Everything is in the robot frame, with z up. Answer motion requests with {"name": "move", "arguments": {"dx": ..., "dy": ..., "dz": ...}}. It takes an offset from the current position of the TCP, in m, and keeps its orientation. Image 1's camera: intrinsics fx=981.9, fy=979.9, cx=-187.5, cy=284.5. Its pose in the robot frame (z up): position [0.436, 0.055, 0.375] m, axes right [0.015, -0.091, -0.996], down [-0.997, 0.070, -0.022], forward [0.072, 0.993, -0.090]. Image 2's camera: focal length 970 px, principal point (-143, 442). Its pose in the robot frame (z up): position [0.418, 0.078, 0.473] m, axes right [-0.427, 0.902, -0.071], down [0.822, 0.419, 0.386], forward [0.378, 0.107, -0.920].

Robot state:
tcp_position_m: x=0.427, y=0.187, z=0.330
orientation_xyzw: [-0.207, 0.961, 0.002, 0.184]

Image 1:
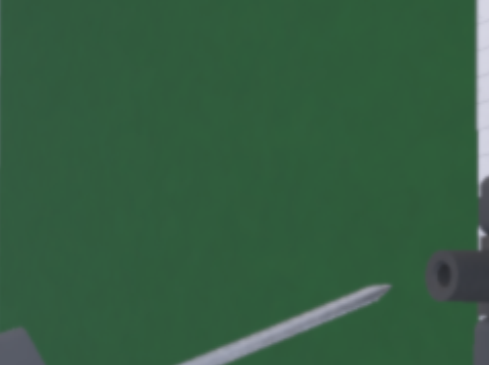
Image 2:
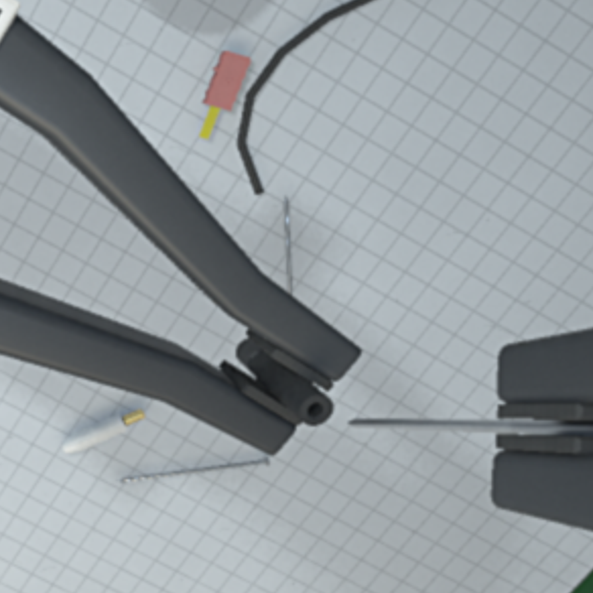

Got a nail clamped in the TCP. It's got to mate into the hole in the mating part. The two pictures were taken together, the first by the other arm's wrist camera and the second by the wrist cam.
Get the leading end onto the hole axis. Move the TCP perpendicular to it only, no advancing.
{"name": "move", "arguments": {"dx": 0.001, "dy": -0.005, "dz": 0.000}}
